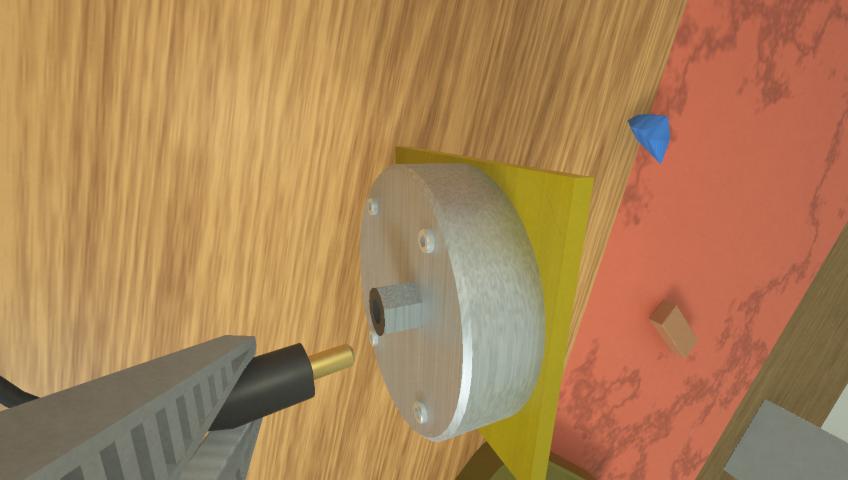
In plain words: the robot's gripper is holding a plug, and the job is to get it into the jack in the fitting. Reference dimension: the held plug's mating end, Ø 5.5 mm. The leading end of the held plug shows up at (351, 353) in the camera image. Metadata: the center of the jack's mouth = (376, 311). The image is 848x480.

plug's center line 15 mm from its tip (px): (287, 376)
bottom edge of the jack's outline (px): (378, 323)
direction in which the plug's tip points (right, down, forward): [0.84, -0.18, 0.51]
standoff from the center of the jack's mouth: 7.2 mm
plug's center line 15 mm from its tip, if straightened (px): (285, 368)
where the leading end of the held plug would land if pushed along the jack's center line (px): (380, 347)

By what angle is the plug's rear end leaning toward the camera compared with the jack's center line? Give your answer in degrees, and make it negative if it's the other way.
5

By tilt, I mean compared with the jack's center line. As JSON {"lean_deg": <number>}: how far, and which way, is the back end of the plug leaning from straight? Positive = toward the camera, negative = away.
{"lean_deg": 5}

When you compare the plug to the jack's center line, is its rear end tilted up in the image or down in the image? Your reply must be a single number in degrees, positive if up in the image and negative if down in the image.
-6

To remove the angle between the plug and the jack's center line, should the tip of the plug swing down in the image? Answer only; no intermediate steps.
yes
